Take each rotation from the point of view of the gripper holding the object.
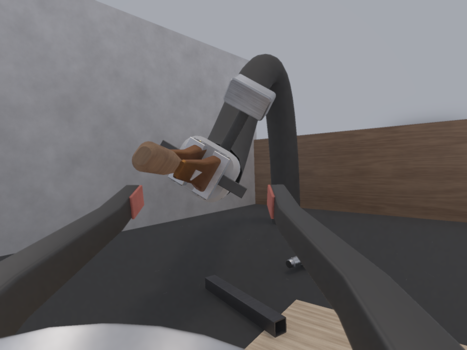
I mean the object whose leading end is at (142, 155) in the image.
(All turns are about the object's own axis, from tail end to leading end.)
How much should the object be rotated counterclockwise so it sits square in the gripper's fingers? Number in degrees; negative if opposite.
-6
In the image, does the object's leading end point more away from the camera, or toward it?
toward
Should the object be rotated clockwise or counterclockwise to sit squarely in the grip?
clockwise
